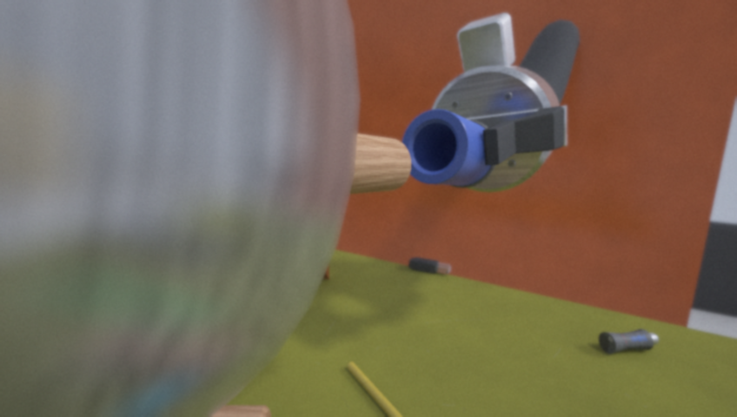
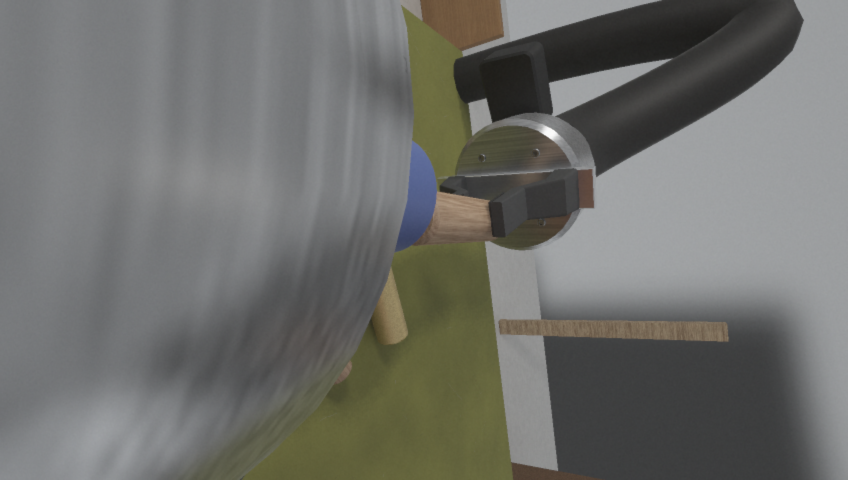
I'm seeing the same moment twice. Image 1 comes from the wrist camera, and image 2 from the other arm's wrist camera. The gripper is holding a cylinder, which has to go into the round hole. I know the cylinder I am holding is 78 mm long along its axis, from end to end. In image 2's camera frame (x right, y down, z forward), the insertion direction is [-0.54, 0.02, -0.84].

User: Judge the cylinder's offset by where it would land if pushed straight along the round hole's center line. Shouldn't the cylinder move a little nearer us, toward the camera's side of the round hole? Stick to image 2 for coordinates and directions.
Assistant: Yes
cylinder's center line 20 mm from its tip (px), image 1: (363, 164)
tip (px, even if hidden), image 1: (391, 164)
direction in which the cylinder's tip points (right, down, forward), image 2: [-0.50, 0.02, -0.86]
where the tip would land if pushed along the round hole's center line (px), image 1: (421, 168)
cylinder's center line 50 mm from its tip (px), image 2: (467, 219)
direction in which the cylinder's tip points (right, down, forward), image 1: [0.59, -0.09, 0.81]
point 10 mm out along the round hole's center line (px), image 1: (422, 144)
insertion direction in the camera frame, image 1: [0.59, -0.04, 0.81]
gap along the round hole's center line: 28 mm

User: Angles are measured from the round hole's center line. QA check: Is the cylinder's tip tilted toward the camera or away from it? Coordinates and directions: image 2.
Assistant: The tip is tilted 3° toward the camera.

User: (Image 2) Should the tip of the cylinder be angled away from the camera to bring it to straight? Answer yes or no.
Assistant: yes
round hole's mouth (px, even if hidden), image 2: (387, 194)
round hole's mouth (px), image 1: (432, 146)
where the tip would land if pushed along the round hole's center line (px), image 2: (363, 214)
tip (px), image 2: (412, 217)
